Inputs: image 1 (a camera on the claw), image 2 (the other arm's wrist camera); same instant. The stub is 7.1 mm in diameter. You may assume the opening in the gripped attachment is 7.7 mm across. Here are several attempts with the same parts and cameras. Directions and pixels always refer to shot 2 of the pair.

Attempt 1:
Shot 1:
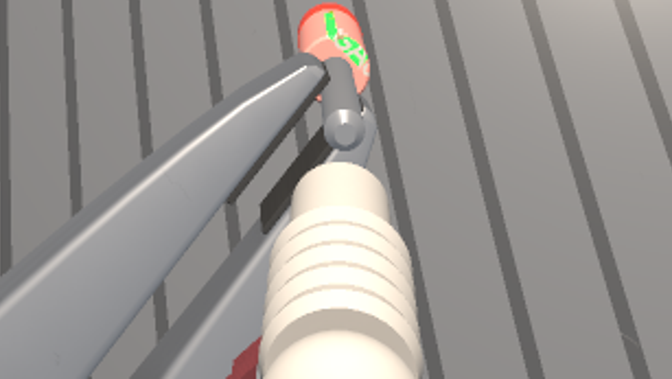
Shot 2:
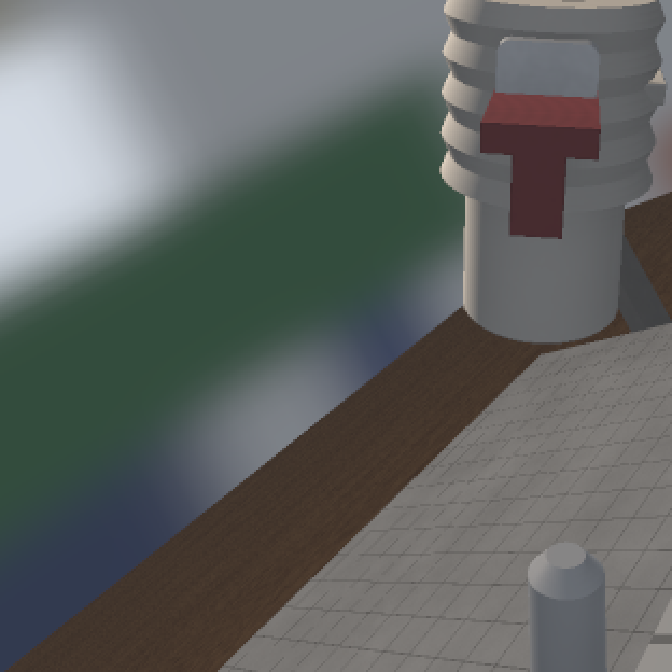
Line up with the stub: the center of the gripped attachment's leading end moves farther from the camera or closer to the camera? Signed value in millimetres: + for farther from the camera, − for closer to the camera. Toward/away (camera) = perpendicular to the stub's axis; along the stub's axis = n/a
1.6
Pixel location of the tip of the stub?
(565, 554)
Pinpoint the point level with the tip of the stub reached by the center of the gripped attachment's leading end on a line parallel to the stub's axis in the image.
(546, 566)

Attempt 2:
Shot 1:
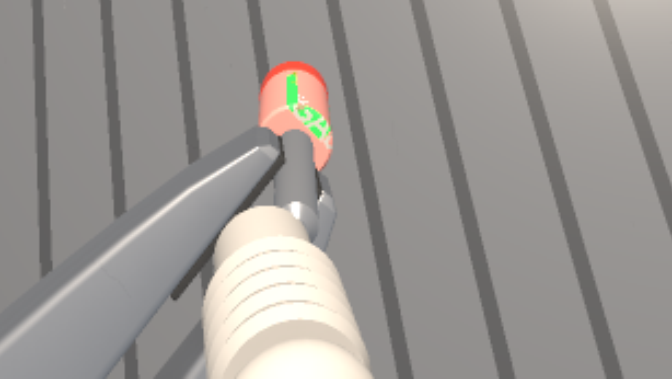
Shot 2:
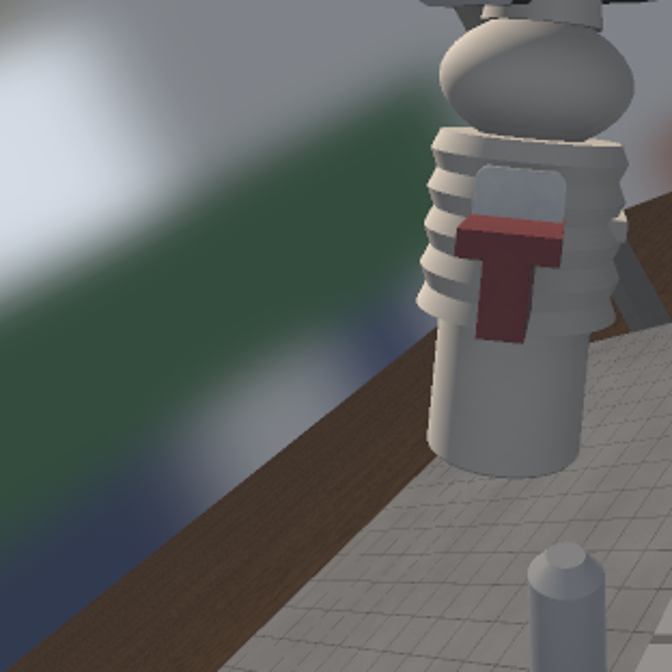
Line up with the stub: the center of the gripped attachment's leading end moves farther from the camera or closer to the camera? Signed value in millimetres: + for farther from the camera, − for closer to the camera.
1.0
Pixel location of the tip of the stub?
(565, 554)
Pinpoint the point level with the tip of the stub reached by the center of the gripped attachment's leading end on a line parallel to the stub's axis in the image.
(506, 564)

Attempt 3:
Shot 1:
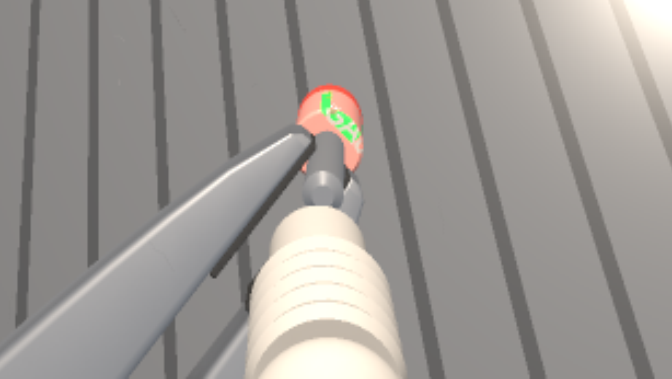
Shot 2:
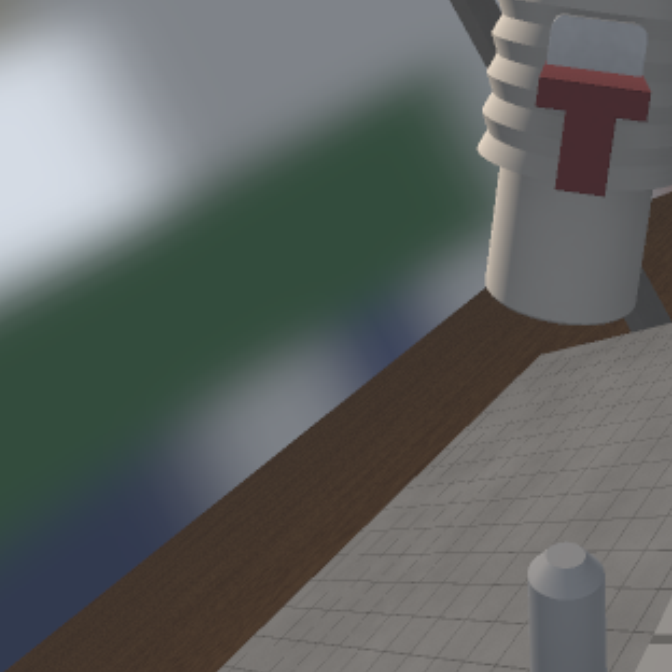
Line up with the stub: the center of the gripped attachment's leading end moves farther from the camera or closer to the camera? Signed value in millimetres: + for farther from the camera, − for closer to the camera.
0.0
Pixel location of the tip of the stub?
(565, 554)
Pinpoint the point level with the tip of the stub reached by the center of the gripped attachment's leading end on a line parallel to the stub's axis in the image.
(566, 554)

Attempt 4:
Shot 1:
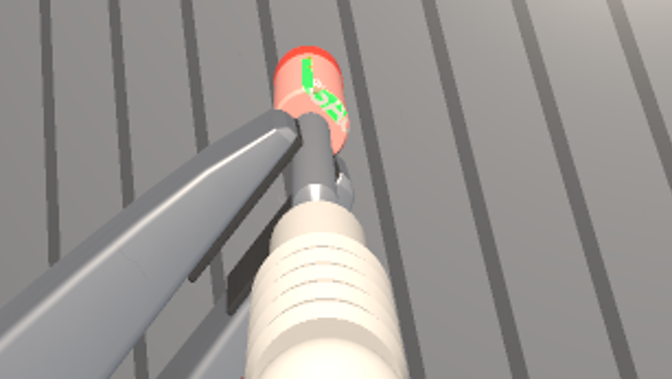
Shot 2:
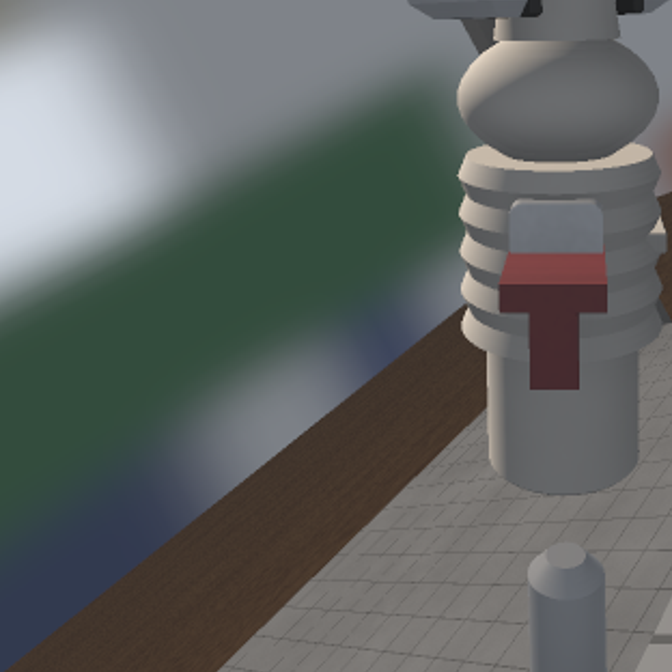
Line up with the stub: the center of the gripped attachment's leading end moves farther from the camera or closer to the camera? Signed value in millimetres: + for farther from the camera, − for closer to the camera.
0.0
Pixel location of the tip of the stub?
(565, 554)
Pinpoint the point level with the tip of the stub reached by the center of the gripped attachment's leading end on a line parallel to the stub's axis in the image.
(566, 555)
